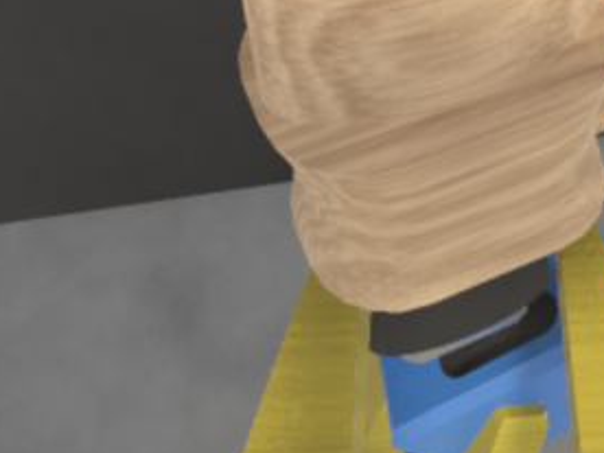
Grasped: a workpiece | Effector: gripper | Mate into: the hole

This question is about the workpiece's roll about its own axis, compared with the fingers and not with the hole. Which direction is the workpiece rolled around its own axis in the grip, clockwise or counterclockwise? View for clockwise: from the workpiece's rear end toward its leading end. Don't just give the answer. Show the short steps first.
Across its leading end, its midline runs from (405, 354) to (521, 304)
Square in the fingers, that would run from (401, 331) to (527, 325)
So it's rolled about 23° counterclockwise
Answer: Counterclockwise

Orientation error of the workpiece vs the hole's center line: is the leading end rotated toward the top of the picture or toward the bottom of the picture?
Down

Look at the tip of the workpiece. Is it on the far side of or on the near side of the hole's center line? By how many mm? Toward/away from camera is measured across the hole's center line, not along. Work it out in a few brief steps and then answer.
Leading end at (464, 328), hole at (496, 333)
Gap along the axis ≈ 10.0 mm
Pushed straight in, it lands at (499, 345)
Its miss has a component of 7.8 px to the near side
Scale that way ≈ 4.95 px/mm
Offset = 7.8 / 4.95 = 1.6 mm
Answer: Near side, 1.6 mm

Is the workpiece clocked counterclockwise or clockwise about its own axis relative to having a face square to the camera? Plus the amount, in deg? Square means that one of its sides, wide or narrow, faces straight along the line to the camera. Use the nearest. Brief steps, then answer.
Across its leading end, its midline runs from (405, 354) to (521, 304)
Square to the camera, that would run from (401, 336) to (527, 321)
So it's rolled about 19° counterclockwise
Answer: Counterclockwise, 19°

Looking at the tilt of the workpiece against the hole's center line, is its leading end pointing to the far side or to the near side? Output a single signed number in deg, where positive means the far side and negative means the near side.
24

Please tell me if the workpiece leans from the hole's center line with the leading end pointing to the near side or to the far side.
Far side

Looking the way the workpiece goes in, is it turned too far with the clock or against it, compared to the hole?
Against it

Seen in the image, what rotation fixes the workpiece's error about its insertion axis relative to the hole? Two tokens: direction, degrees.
clockwise 12

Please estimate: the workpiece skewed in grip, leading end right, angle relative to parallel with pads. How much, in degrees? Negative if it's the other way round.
0

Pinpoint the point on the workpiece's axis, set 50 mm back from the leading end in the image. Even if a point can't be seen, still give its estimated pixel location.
(442, 123)

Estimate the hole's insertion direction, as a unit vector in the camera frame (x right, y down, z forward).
[0.55, 0.42, 0.73]

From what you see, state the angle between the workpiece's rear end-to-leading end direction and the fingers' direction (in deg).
90°

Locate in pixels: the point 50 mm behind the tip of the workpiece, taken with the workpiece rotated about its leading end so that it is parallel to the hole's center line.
(212, 209)
